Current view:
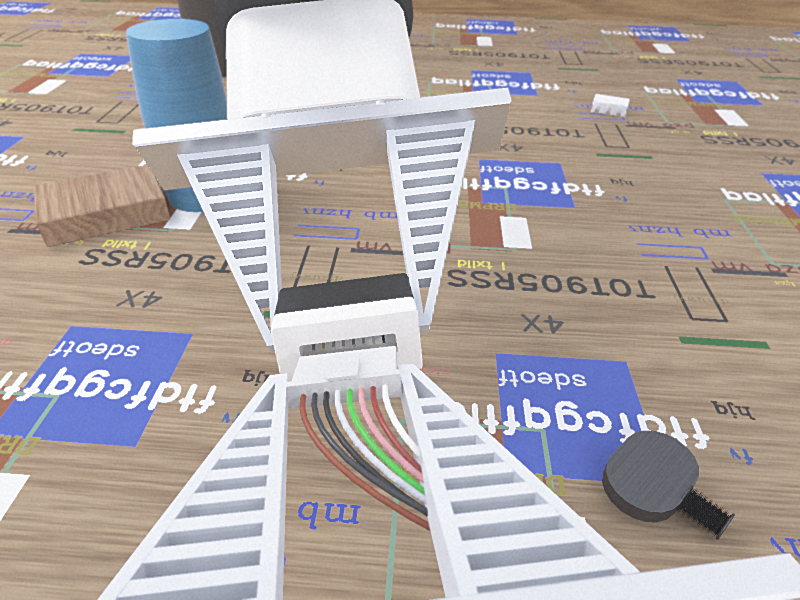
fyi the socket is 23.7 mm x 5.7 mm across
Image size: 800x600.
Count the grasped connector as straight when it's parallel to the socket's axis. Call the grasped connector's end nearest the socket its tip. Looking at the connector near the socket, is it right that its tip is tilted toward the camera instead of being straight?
No
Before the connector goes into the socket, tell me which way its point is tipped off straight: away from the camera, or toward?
Away
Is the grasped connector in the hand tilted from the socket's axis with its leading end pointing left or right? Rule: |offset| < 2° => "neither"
right
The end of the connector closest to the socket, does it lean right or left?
It leans right.
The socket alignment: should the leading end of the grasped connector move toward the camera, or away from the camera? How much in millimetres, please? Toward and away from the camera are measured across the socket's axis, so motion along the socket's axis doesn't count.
0.2 mm away
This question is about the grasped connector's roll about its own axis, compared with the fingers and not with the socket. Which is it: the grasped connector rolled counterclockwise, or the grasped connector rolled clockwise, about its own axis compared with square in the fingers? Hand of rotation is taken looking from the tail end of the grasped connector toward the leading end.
counterclockwise
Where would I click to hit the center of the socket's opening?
x=348, y=349
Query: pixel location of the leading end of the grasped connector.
x=349, y=360
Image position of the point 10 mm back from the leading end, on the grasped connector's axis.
x=345, y=381
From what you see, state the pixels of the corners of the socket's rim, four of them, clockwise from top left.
x=298, y=345, x=395, y=333, x=397, y=353, x=302, y=365
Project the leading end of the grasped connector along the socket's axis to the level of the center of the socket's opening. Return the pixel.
x=348, y=348
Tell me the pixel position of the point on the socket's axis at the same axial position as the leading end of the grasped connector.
x=349, y=360
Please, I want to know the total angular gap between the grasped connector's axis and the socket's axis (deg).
7
